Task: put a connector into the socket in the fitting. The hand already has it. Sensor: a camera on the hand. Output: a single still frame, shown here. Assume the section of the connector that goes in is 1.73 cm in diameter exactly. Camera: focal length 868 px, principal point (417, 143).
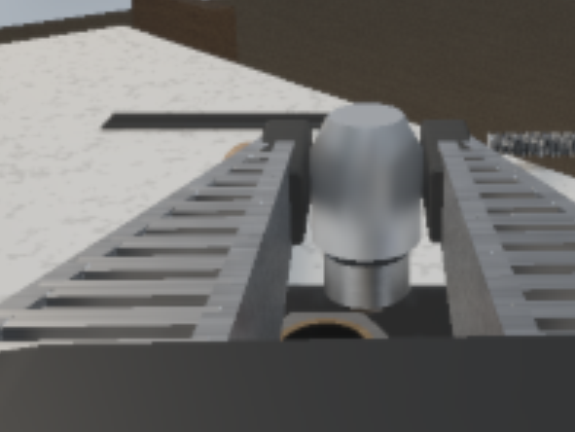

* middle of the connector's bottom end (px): (367, 297)
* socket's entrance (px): (322, 346)
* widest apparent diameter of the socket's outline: 88 px
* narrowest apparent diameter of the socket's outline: 49 px
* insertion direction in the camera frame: [-0.02, 0.94, 0.34]
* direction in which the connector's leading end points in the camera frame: [-0.02, 0.94, 0.34]
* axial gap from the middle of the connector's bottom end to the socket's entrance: 10.5 mm
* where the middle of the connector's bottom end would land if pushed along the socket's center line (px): (367, 342)

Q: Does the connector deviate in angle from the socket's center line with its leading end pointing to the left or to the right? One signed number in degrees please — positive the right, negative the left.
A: 0
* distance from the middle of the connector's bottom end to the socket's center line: 9.2 mm
